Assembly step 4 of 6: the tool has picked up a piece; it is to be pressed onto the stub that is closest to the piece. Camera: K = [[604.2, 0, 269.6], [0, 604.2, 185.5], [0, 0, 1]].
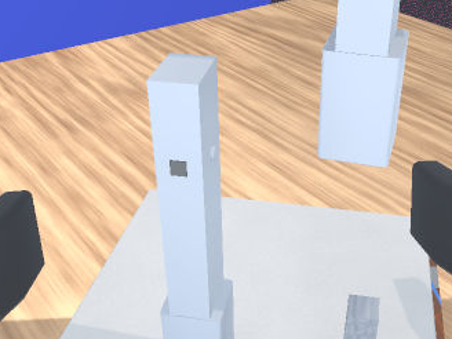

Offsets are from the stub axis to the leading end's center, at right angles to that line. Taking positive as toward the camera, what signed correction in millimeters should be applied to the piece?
+9 mm

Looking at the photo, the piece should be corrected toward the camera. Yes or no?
Yes

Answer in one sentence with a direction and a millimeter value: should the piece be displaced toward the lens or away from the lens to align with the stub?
It should be displaced 9 mm toward the lens.

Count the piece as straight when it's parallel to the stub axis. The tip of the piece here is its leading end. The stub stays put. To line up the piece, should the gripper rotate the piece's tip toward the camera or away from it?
Rotate the tip 2° toward the camera.

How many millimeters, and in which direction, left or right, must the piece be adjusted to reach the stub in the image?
5 mm, right

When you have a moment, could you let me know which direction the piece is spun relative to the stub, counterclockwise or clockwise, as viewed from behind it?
Clockwise
